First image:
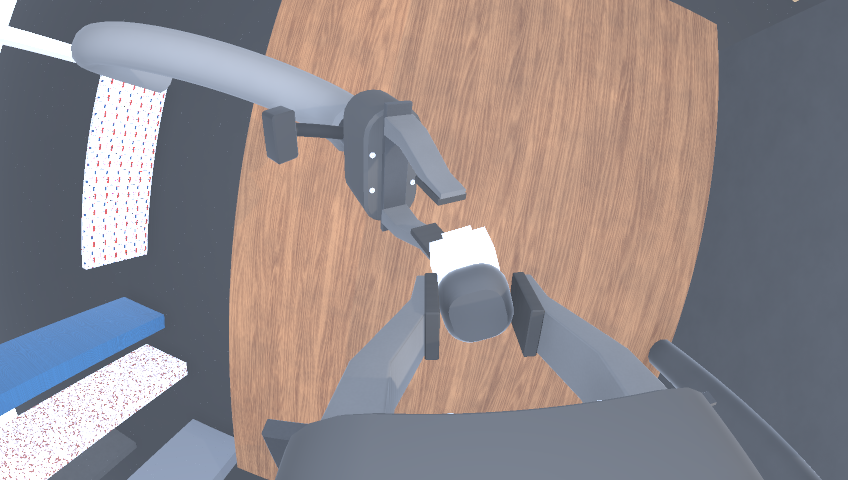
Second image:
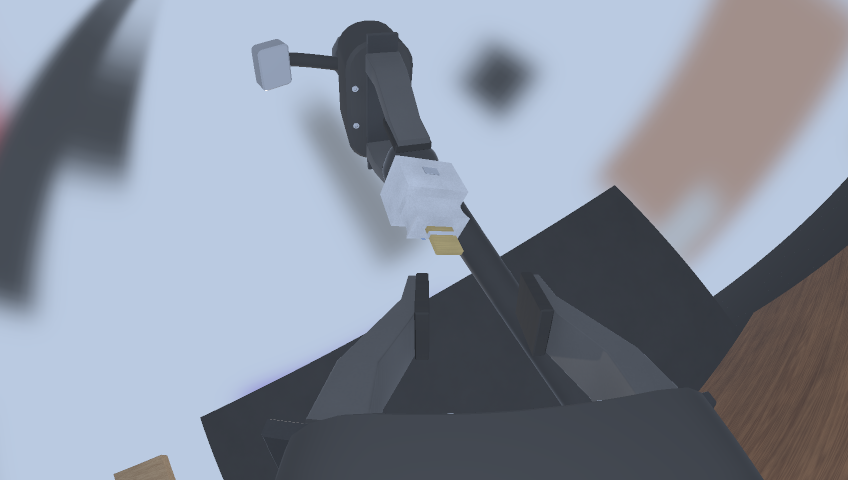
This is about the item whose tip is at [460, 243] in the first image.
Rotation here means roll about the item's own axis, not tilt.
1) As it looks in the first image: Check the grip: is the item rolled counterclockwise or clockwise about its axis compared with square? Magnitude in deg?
17° counterclockwise
